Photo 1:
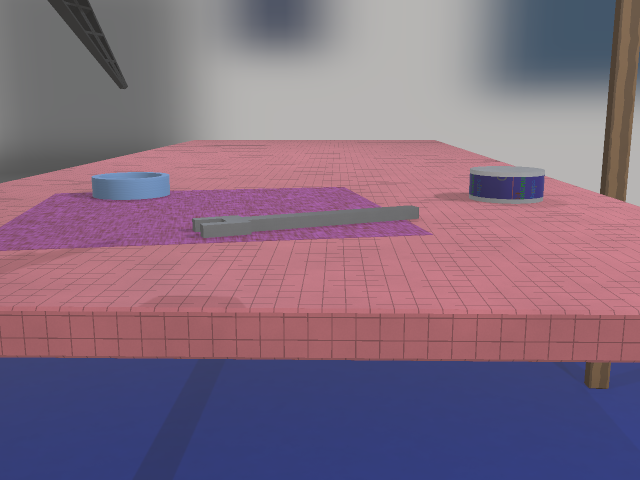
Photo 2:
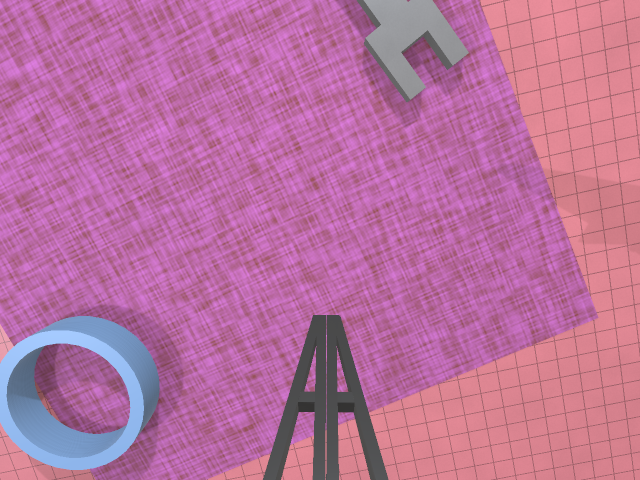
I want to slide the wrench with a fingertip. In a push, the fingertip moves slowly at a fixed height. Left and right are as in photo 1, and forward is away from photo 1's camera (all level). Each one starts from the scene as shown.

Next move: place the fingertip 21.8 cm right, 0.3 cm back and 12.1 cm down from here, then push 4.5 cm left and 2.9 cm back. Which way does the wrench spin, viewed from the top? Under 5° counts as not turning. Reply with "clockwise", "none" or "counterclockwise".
none

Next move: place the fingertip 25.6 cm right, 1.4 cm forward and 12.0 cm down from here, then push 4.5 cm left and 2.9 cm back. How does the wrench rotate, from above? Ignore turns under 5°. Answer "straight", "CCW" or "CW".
straight

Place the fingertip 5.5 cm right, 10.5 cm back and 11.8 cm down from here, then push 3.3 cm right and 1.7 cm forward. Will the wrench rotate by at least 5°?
No.
